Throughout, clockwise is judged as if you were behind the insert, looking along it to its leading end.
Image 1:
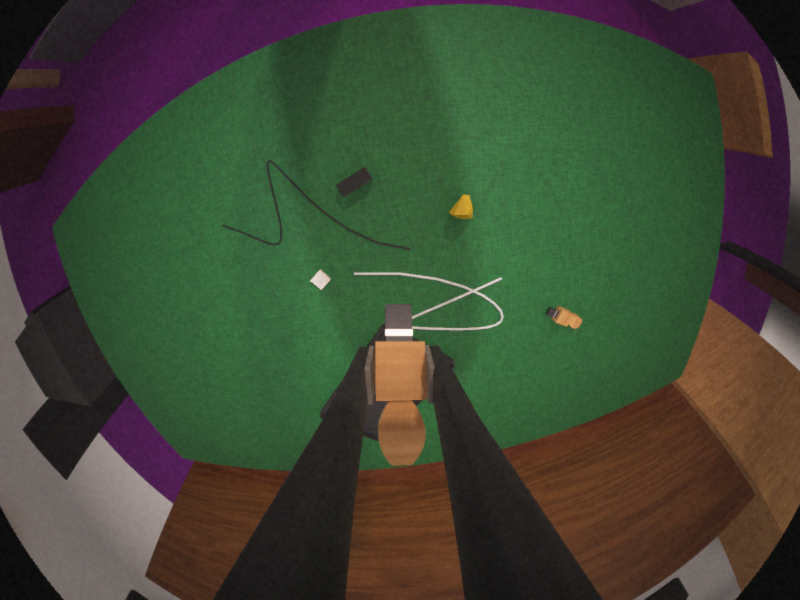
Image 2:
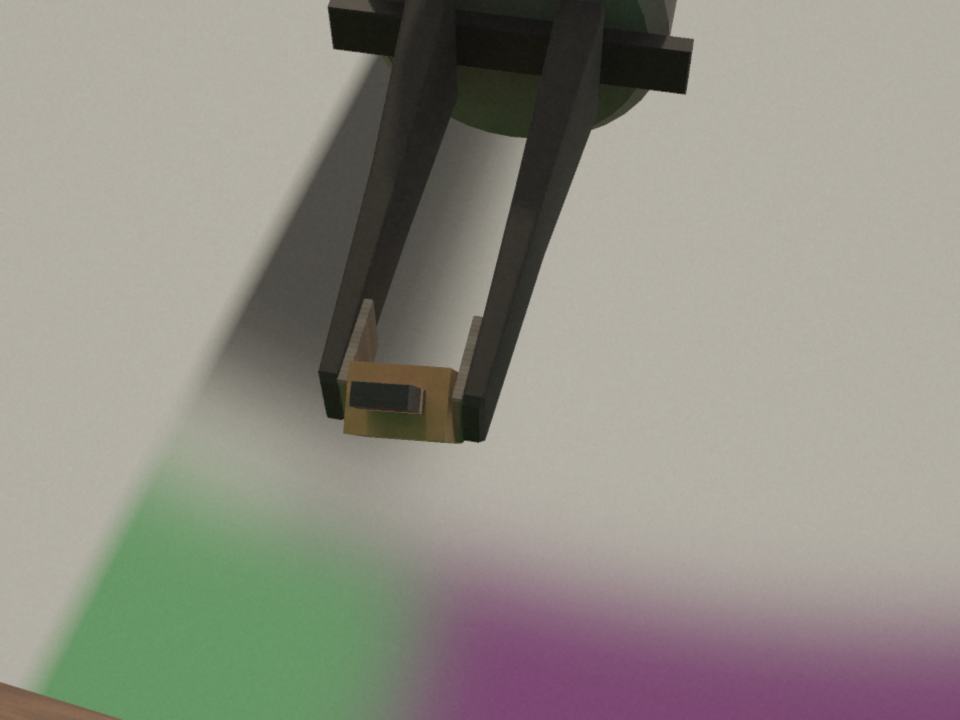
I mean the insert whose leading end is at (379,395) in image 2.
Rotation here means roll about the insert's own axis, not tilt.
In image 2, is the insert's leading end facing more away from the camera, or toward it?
Toward
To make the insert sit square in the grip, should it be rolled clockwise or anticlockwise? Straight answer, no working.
Anticlockwise
